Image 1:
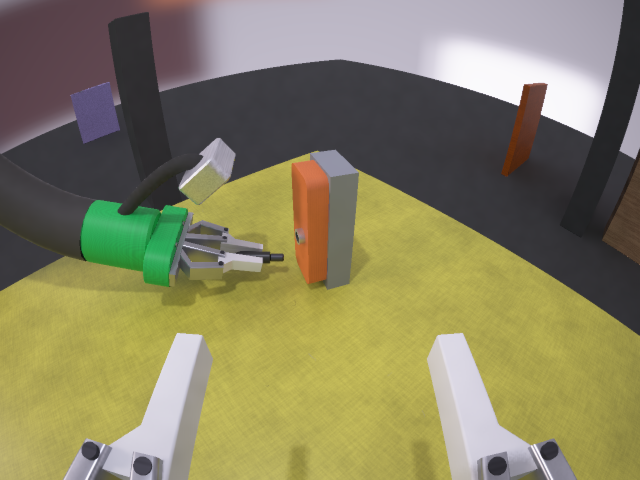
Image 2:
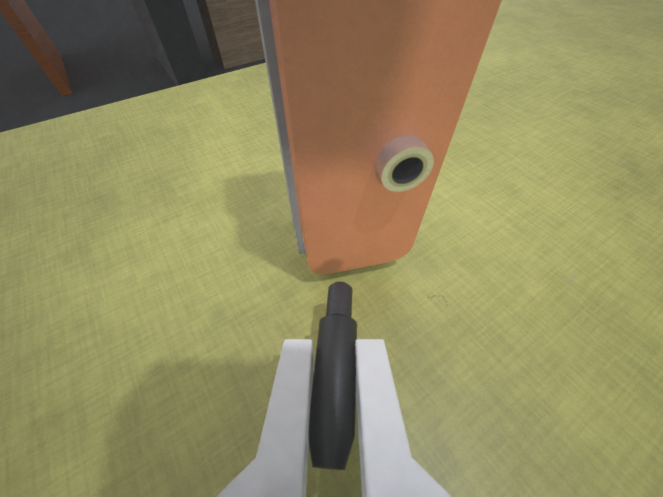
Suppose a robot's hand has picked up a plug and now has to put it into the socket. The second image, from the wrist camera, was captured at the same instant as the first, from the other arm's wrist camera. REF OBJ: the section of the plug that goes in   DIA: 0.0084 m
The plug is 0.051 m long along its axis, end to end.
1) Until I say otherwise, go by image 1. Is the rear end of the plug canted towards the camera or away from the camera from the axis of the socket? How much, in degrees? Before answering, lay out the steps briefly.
If it were straight, the plug would be seen about 81° from end-on
It's seen about 92° from end-on
Its rear end leans 92 - 81 = 11° away from the camera, so its tip points towards the camera
Answer: 11 deg away
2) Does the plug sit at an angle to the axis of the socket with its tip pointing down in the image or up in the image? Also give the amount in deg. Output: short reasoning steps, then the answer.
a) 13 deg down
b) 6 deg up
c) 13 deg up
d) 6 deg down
Tip at [283, 257]
20 mm back along its center line: [264, 257]
If it were straight, that would be at [264, 261]
The difference has a component of 4.6 px up in the image
At about 0.99 px/mm, that's 4.6 / 0.99 = 4.6 mm
Its rear end leans asin(4.6 / 20) = 13° that way, so its tip points down in the image
Answer: a
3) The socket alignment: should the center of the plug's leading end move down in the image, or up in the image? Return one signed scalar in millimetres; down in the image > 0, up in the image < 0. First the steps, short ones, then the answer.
Tip at [283, 257], socket at [297, 236]
Gap along the axis ≈ 9.4 mm
Pushed straight in, it lands at [292, 255]
Its miss has a component of 17.0 px down in the image
Scale that way ≈ 1.05 px/mm
Offset = 17.0 / 1.05 = 16.2 mm
Answer: -16.2
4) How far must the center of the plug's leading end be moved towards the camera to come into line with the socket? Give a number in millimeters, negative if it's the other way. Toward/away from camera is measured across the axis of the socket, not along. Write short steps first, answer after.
Image 1: tip at [283, 257], socket at [297, 236]
Image 2: tip at [340, 286], socket at [407, 171]
Let g be the gap along the axis, d the offset away from image 1's camera, and s the offset downward in image 1
s ≈ 16.2 mm
In image 1 it looks 17.7 mm out along the axis: 0.98 g + 0.21 d - 0.01 s = 17.7
In image 2 it looks -38.3 mm across the axis (right is positive): -0.99 d + 0.13 s = -38.3
Solving: g = 9.5 mm, d = 40.8 mm
Answer: 40.8
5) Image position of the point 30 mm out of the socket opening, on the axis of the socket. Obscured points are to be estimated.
[264, 244]
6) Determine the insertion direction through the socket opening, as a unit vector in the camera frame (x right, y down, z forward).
[0.94, -0.21, 0.28]
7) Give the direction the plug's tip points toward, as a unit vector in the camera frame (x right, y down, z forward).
[1.00, 0.01, 0.08]
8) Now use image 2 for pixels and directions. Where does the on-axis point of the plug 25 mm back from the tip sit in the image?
[335, 358]
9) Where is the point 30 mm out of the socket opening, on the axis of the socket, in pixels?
[460, 260]
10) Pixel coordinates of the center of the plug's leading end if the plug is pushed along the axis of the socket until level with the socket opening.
[334, 264]
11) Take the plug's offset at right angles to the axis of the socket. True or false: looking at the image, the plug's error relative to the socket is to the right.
False
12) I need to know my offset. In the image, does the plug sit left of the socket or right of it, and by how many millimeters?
Left of it, 31.5 mm
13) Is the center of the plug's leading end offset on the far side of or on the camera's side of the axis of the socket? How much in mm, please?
30.5 mm to the far side
